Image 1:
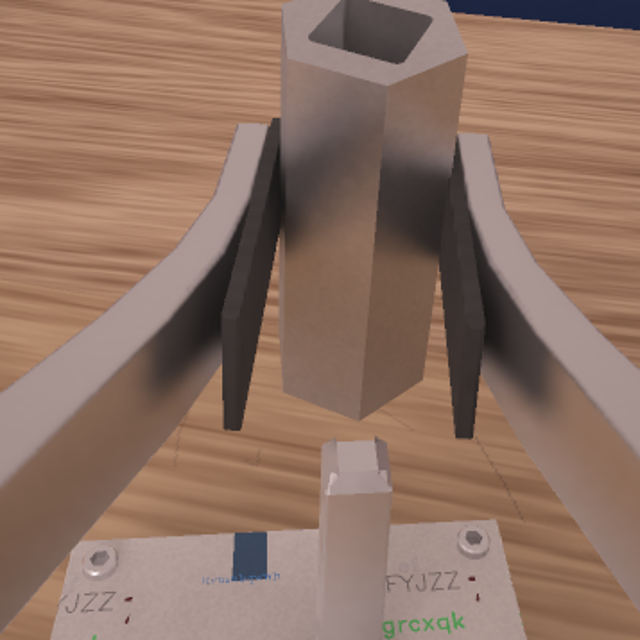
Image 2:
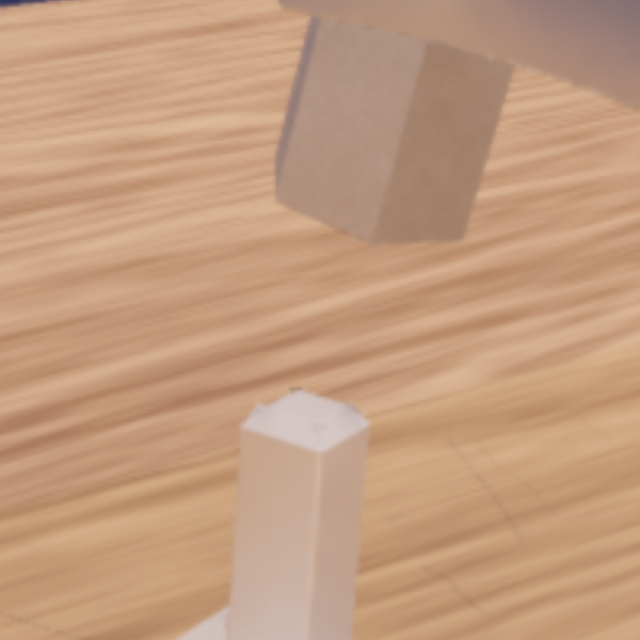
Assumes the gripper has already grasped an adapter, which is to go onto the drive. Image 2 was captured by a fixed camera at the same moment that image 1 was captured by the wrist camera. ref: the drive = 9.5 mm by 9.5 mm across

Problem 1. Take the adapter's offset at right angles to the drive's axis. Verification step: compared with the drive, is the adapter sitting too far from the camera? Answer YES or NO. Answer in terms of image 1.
NO
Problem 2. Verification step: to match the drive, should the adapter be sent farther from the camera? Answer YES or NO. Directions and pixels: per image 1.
YES
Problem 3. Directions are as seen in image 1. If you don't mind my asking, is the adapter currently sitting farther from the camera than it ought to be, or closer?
closer
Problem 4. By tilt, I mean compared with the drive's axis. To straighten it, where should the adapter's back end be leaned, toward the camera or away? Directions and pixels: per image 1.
It should be leaned away from the camera.
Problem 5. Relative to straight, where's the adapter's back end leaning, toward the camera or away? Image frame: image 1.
It's leaning toward the camera.
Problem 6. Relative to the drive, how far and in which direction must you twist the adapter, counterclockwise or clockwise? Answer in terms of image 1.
Twist it 26° counterclockwise.
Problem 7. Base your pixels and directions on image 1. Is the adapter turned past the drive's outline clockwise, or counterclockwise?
clockwise
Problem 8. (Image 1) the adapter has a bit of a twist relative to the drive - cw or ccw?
cw
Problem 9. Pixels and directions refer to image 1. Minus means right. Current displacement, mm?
2 mm
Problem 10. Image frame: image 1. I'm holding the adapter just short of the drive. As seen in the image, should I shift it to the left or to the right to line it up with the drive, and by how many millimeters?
To the right, 2 mm
